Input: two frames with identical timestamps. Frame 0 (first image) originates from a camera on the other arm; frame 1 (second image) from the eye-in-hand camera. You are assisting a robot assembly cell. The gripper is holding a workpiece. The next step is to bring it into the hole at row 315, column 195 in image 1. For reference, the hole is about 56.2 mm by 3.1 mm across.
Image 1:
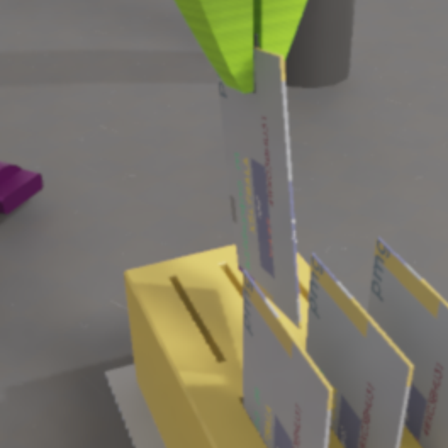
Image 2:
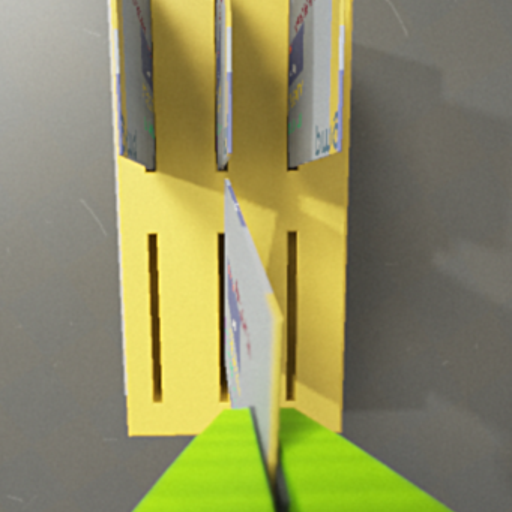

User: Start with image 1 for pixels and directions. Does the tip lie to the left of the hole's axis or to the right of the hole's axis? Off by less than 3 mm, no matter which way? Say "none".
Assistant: right
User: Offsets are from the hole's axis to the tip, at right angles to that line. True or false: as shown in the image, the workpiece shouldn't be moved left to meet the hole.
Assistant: False
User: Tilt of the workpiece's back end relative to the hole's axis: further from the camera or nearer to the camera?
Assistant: further
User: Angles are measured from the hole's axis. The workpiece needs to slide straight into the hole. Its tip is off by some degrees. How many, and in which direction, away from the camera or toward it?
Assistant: 10 degrees, toward the camera.
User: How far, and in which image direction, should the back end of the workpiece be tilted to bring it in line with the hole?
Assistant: 5° to the right
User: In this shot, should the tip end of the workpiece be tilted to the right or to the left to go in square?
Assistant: It should be tilted to the left.
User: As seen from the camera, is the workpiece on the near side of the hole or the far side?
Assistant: near
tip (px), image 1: (267, 297)
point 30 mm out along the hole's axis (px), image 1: (191, 248)
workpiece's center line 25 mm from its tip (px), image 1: (261, 232)
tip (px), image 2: (226, 272)
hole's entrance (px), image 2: (291, 318)
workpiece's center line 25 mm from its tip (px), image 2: (232, 309)
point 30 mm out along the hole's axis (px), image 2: (312, 348)
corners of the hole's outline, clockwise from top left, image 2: (287, 231), (297, 231), (295, 401), (286, 401)
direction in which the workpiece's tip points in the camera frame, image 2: [-0.02, -0.34, 0.94]
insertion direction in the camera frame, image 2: [0.00, -0.15, 0.99]
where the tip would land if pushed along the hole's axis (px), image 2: (224, 265)
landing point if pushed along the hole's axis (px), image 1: (266, 329)
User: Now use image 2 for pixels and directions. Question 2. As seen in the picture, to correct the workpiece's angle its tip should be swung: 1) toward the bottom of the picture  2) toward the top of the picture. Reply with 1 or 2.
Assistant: 1
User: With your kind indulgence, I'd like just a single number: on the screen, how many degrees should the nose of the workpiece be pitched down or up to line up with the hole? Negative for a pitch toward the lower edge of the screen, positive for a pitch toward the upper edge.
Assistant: -11°
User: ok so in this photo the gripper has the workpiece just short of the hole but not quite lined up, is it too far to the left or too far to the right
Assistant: too far to the left
